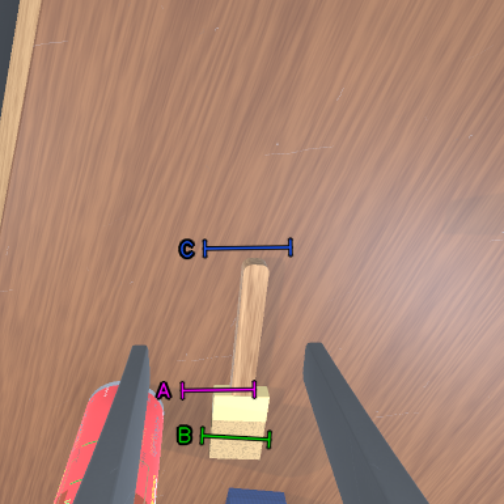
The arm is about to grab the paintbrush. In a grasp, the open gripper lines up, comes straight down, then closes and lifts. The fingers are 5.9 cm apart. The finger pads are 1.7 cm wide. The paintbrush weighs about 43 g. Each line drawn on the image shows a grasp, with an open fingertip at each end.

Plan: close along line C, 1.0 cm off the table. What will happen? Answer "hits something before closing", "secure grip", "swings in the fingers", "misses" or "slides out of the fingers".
misses
